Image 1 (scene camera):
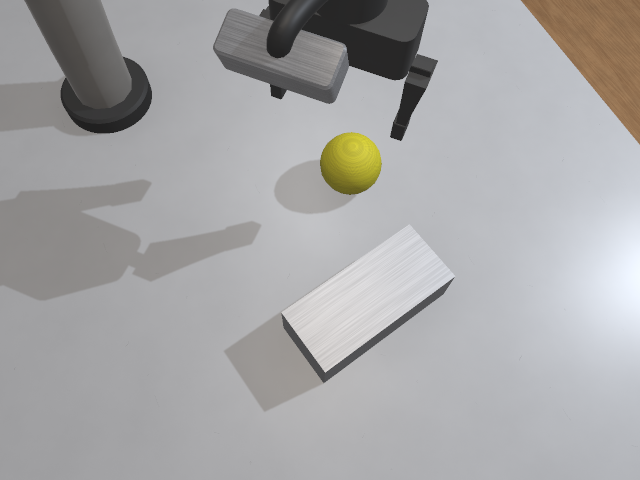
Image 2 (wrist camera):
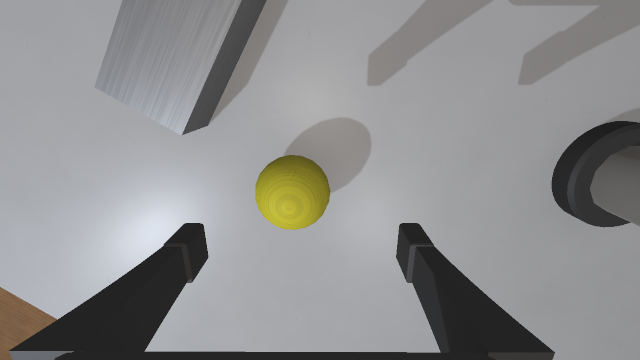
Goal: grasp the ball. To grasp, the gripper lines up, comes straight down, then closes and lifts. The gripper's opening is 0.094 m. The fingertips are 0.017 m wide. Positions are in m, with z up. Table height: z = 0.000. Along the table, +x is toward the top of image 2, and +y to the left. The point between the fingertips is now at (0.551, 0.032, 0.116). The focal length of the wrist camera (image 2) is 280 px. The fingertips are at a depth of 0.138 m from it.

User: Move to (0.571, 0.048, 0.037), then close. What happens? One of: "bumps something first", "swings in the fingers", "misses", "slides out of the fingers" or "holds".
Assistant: slides out of the fingers
